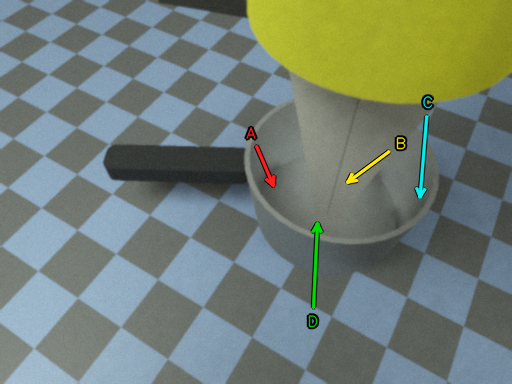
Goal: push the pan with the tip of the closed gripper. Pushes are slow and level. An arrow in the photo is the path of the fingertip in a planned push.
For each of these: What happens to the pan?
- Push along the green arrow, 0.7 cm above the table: It slides along with almost no turn.
